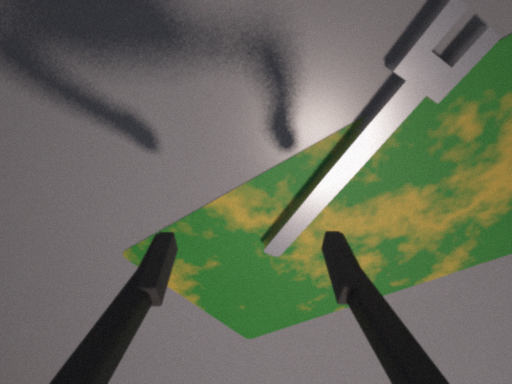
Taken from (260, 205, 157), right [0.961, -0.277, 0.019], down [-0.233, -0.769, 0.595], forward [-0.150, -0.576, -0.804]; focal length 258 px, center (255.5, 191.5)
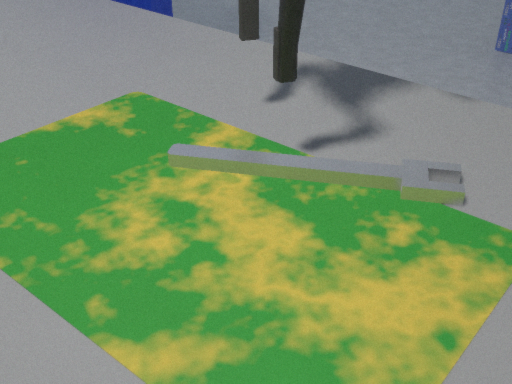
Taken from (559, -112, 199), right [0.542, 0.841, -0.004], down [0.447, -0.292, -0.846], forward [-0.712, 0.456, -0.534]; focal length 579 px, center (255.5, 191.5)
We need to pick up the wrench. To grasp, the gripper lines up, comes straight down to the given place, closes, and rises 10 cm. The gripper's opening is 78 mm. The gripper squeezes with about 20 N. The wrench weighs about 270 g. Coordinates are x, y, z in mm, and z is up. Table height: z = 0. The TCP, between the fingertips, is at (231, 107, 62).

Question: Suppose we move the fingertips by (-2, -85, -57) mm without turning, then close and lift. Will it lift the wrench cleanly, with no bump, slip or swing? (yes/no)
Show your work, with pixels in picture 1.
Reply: Open fingertips: (231, 255) and (317, 255)
Their height above the table: 5 mm
Way in: clear.
The fingers overlap it by 5 mm from their tips.
They meet a corner or a slope.
That's too steep for friction to hold.
Answer: no

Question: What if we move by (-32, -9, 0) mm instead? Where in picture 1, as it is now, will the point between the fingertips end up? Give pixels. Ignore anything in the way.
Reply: (201, 262)

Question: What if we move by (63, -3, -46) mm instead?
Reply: (344, 169)
